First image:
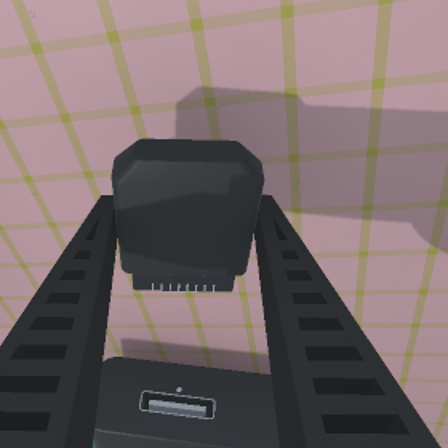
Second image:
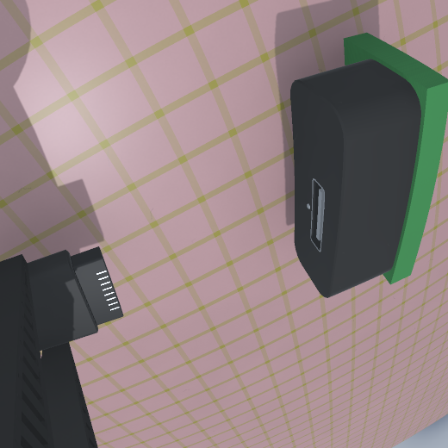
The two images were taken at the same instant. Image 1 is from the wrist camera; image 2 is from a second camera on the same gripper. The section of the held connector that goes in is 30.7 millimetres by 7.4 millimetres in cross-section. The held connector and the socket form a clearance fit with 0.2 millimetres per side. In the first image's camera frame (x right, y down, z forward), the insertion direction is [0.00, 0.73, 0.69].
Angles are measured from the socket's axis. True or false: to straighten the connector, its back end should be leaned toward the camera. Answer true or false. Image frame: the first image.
false
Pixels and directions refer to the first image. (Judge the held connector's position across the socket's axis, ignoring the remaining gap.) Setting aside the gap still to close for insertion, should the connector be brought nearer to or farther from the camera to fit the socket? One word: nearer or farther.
nearer
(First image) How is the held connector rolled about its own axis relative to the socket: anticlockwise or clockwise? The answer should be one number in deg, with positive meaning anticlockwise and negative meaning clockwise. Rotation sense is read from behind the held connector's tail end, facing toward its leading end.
+6.5
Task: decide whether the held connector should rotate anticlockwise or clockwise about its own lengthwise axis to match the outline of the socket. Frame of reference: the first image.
Clockwise
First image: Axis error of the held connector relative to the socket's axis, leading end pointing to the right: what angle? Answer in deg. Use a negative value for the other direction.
-1.1
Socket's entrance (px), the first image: (177, 404)
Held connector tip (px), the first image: (183, 281)
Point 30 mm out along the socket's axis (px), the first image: (177, 370)
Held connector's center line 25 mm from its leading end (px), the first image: (185, 228)
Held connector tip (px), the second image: (112, 282)
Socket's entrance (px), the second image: (317, 216)
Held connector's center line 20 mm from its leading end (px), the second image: (61, 300)
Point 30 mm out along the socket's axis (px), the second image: (248, 242)
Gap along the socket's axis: 83.1 mm
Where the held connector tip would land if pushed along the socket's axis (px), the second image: (315, 210)
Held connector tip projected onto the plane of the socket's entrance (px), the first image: (181, 401)
